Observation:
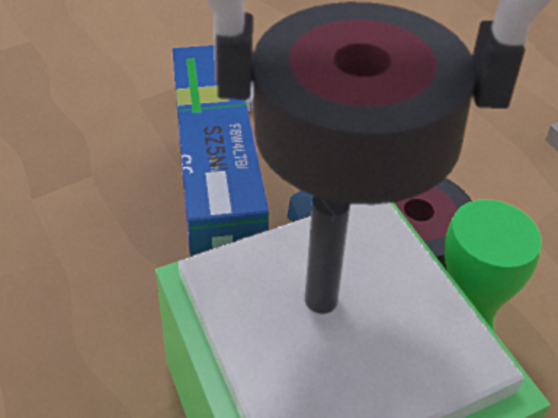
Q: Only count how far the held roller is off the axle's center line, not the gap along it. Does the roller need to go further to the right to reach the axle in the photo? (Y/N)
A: N
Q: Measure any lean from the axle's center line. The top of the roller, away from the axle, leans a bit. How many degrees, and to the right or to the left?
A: 2° to the left
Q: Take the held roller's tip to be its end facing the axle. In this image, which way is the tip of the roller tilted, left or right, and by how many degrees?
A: Right, 2 degrees
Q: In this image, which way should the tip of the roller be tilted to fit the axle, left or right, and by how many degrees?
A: Left, 2 degrees
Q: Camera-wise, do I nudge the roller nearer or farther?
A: farther
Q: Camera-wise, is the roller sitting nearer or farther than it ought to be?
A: nearer
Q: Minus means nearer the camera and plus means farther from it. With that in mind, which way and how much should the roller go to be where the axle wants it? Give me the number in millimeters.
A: +3 mm
